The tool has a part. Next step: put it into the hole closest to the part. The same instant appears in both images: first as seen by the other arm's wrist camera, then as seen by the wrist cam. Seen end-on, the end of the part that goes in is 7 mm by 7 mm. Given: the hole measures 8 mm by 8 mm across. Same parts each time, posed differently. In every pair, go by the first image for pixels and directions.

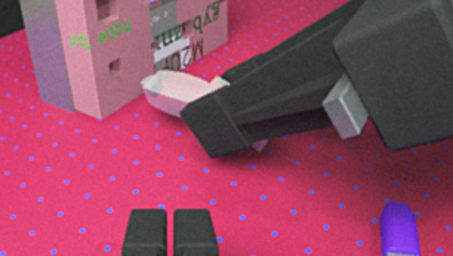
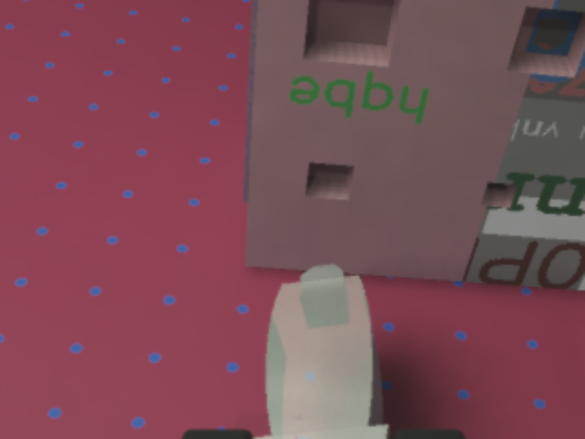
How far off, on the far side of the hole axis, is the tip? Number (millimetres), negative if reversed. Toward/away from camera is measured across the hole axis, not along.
2
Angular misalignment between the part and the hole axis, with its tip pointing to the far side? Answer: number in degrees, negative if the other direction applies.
0
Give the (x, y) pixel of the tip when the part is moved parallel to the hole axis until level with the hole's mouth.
[115, 75]

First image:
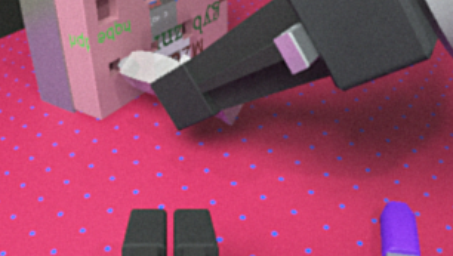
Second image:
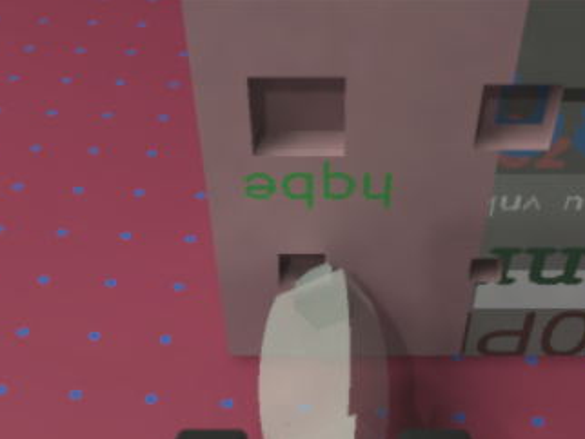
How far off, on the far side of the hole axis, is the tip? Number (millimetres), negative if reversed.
3
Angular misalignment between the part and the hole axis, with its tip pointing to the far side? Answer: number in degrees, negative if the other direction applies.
0
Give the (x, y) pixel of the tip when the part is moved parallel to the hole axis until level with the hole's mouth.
[120, 64]

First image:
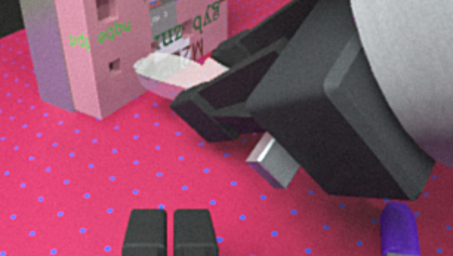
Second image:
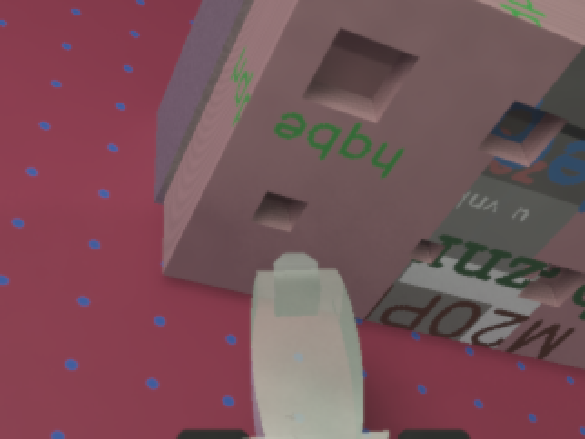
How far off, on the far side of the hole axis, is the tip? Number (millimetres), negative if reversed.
-3
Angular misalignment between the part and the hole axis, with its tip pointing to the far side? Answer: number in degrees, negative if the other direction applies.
-1
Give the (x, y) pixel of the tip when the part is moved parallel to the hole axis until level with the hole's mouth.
[113, 60]

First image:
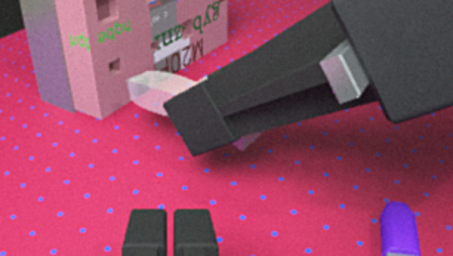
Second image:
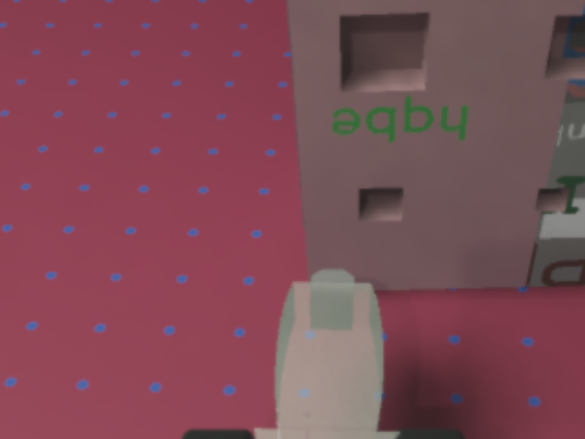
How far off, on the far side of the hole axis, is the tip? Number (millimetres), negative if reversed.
-7
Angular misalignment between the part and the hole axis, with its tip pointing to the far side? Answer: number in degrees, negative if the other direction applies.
2
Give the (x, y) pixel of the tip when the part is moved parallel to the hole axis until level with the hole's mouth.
[102, 74]

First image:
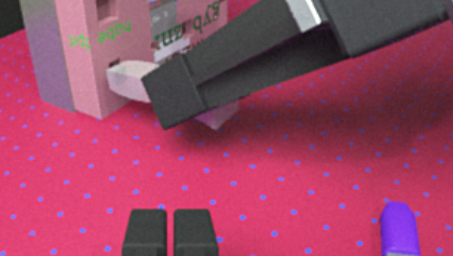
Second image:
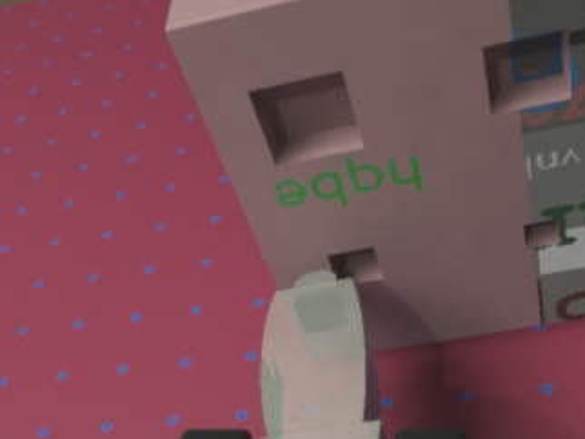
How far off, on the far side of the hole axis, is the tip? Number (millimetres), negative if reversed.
-5
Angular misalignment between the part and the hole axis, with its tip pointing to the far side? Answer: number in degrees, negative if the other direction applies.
0
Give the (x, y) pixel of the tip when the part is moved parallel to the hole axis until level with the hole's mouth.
[106, 72]

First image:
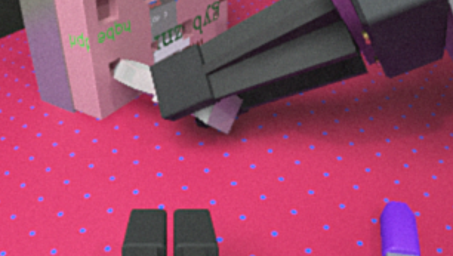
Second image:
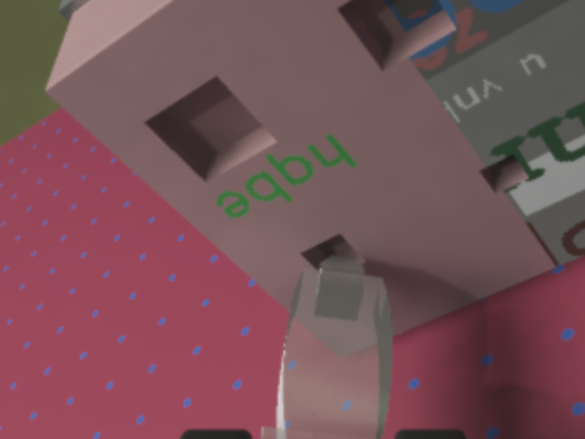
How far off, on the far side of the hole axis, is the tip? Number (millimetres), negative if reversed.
1
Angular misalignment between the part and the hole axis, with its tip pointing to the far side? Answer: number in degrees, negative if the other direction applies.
4
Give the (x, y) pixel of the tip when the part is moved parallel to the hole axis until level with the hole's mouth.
[116, 69]
